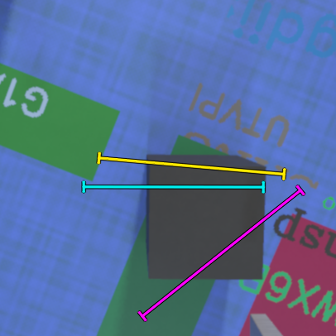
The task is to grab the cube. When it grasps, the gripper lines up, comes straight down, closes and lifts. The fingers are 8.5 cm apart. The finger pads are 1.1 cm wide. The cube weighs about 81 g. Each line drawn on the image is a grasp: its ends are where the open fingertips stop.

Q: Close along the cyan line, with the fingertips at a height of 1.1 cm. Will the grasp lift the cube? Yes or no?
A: Yes
